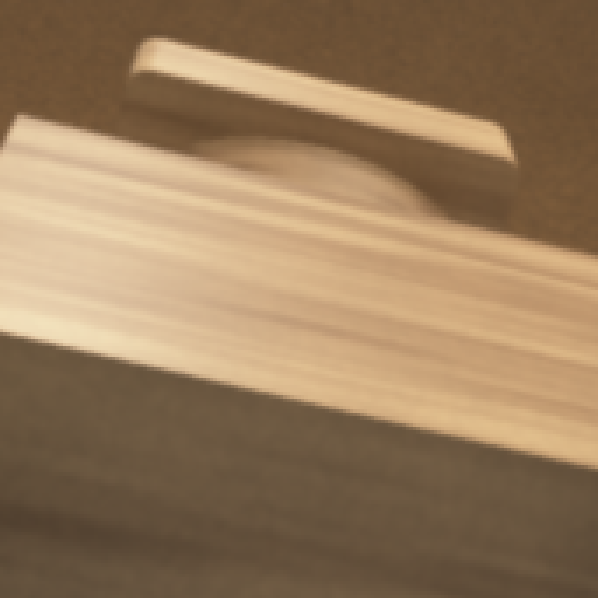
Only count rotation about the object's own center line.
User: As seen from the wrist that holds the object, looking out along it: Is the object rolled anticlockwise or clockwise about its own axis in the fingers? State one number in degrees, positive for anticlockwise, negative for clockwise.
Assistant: -15

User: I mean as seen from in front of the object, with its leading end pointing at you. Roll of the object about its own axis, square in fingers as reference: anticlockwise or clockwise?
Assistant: anticlockwise

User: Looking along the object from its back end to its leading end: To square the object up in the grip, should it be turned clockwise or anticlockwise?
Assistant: anticlockwise
